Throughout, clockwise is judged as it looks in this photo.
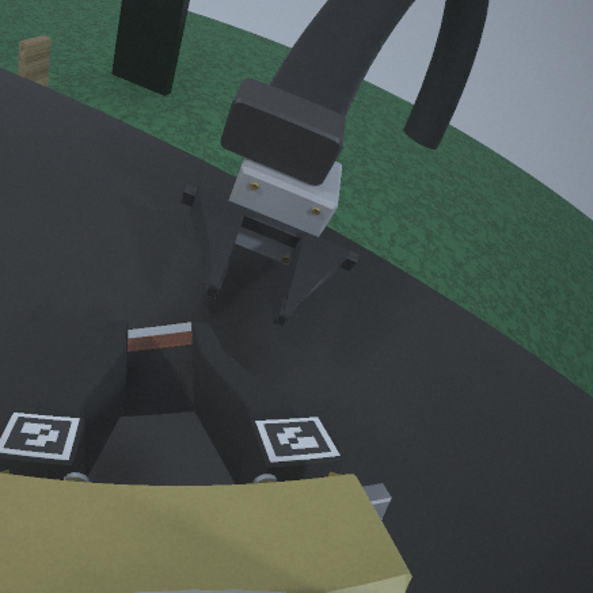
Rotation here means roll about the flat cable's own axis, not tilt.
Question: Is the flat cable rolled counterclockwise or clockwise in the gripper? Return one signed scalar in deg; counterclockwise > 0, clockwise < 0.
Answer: 15
